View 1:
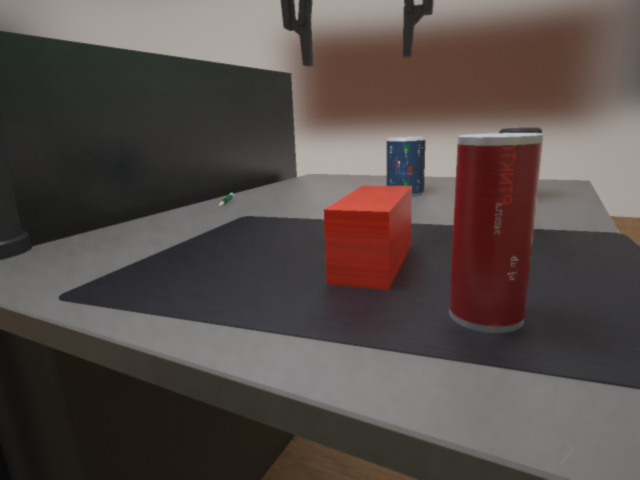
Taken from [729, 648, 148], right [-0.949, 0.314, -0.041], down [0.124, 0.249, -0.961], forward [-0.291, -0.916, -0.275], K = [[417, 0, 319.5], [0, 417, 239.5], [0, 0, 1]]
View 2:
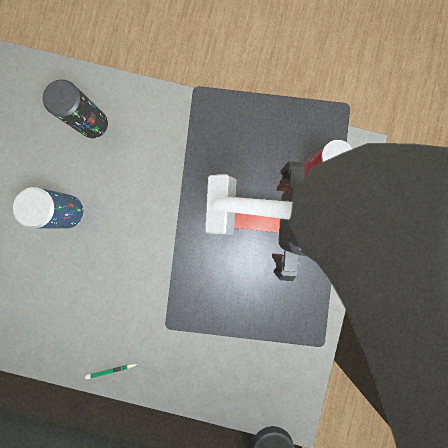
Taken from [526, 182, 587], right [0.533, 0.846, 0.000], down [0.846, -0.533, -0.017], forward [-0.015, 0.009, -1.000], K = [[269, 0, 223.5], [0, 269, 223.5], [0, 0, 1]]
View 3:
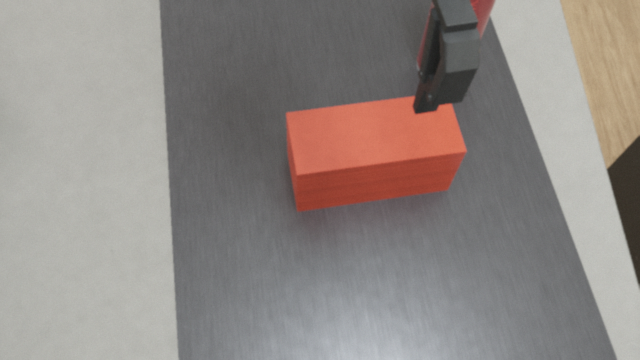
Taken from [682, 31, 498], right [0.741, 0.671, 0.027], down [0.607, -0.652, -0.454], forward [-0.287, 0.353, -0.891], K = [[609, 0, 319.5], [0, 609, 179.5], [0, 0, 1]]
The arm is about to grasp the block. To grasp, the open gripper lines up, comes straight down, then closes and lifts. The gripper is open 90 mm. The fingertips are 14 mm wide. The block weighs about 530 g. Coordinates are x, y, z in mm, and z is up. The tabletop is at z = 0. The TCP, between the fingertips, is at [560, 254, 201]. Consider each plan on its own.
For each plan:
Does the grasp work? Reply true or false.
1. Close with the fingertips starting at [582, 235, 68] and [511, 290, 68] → true
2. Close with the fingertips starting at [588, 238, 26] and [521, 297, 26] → true
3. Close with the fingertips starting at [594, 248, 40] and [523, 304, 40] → true
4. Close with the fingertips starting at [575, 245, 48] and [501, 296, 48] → true
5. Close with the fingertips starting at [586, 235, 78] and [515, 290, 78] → false
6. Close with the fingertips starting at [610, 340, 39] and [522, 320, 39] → false
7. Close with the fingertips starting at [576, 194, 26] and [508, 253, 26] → false
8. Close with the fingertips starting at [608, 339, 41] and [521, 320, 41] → false
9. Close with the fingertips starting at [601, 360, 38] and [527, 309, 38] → false
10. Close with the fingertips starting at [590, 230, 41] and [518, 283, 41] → true
